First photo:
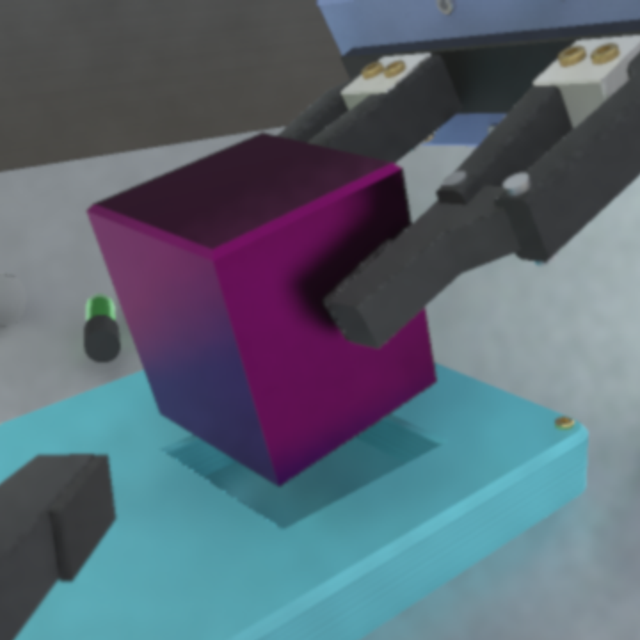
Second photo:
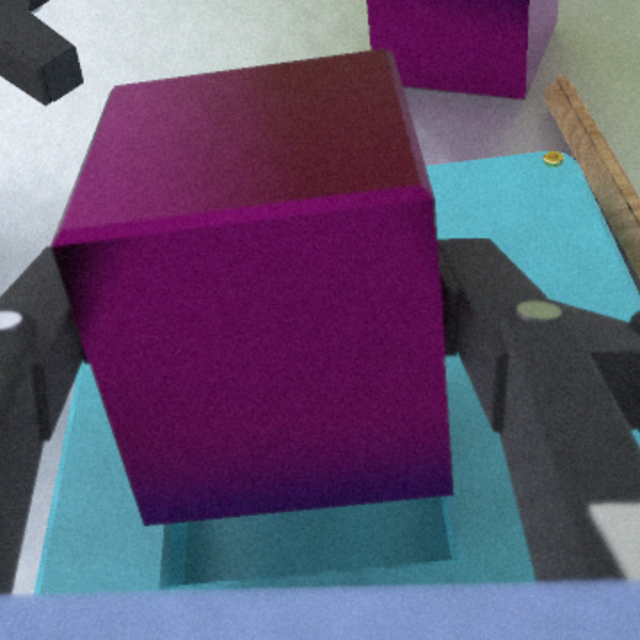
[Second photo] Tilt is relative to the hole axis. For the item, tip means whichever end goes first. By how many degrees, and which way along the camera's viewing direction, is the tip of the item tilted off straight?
8° toward the camera
